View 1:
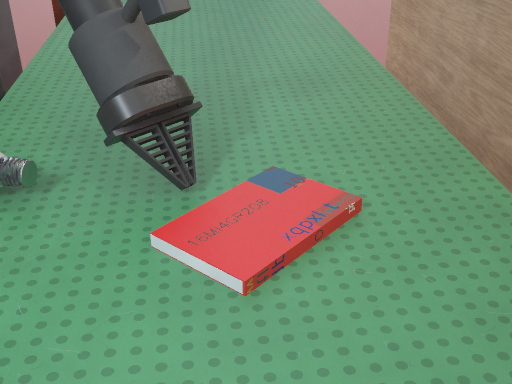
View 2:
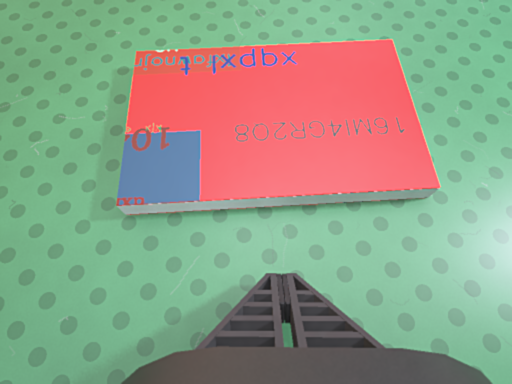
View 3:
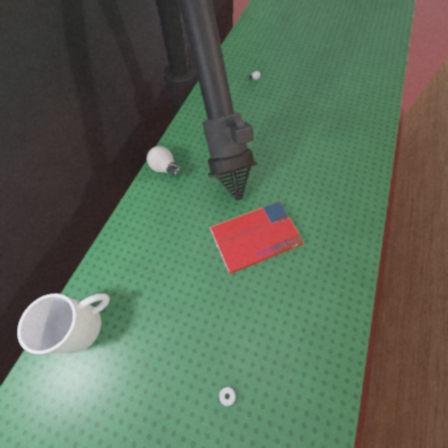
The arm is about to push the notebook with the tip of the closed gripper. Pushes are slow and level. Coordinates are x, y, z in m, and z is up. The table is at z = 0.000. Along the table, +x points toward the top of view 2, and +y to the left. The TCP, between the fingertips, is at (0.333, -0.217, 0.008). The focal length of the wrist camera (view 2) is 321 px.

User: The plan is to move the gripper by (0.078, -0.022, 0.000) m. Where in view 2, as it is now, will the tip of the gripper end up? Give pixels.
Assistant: (317, 130)

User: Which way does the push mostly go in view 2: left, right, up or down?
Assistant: up

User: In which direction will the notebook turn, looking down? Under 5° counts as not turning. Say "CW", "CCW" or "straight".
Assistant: CCW
